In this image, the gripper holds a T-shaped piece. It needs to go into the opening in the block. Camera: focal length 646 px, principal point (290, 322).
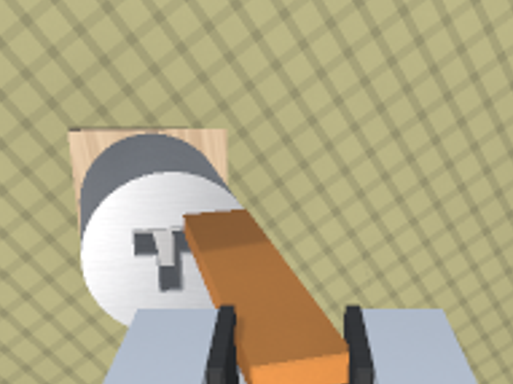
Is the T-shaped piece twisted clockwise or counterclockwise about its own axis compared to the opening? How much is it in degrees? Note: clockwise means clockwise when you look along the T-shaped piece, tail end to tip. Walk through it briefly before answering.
Across its tip, its midline runs from (187, 244) to (245, 238)
Matched to the opening, that would run from (187, 242) to (245, 239)
So it's rolled about 2° counterclockwise
So: 2° counterclockwise

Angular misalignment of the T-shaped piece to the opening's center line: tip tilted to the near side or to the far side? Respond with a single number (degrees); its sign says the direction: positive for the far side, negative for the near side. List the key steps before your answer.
If it were straight, the T-shaped piece would be seen about 23° from end-on
It's seen about 22° from end-on
Its tail end leans 23 - 22 = 1° to the near side, so its tip points to the far side
So: 1

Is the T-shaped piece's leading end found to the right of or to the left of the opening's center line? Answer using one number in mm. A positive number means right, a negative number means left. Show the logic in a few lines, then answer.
Tip at (216, 241), opening at (170, 260)
Gap along the axis ≈ 1.4 mm
Pushed straight in, it lands at (215, 239)
Its miss has a component of 50.1 px right
Scale that way ≈ 4.21 px/mm
Offset = 50.1 / 4.21 = 11.9 mm
So: 11.9
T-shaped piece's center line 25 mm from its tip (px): (238, 282)
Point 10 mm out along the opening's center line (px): (175, 277)
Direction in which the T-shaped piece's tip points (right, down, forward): [-0.28, -0.44, 0.85]
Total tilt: 1°
